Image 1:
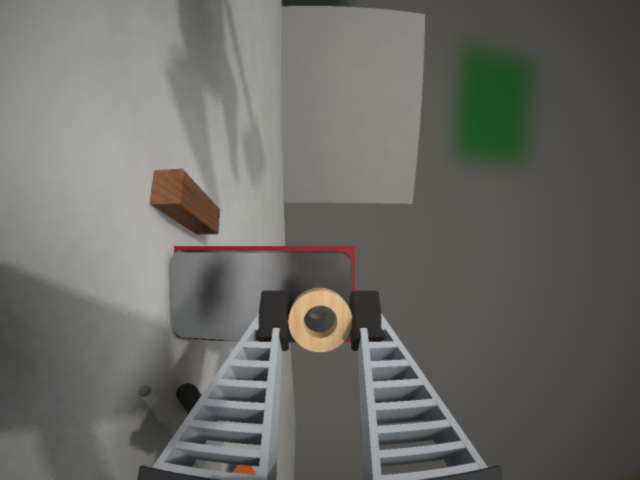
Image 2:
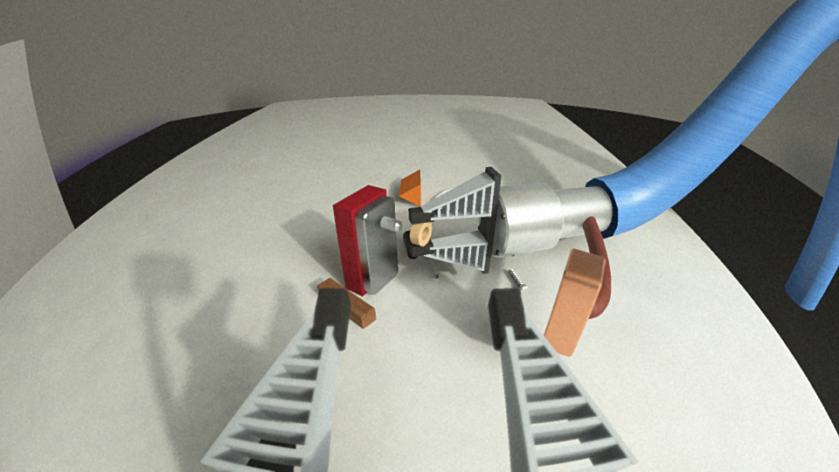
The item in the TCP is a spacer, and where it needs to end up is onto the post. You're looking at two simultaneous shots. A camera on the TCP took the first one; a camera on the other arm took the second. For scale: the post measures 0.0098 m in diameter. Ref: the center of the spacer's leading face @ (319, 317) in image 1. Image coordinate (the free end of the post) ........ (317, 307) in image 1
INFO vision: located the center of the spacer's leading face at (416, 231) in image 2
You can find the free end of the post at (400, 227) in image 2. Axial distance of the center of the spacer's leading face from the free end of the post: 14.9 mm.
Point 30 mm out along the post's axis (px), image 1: (318, 323)
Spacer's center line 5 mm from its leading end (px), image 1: (320, 320)
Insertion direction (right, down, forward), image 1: [-0.02, 0.04, 1.00]
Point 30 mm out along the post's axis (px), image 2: (432, 237)
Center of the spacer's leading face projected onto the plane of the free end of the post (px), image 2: (401, 226)
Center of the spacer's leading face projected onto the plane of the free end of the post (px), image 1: (318, 309)
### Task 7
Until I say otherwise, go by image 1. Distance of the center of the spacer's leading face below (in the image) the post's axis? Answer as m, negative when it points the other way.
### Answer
0.0009
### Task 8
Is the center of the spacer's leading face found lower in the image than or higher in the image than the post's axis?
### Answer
Lower
